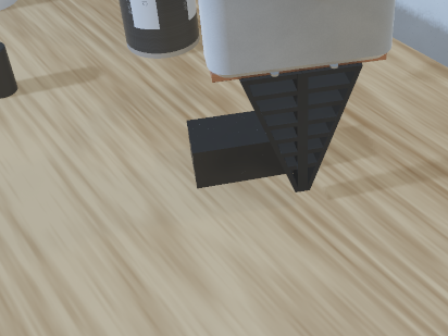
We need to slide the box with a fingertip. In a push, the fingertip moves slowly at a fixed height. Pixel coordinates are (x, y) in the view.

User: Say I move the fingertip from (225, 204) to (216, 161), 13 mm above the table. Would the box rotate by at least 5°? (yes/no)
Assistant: yes

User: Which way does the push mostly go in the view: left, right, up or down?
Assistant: up
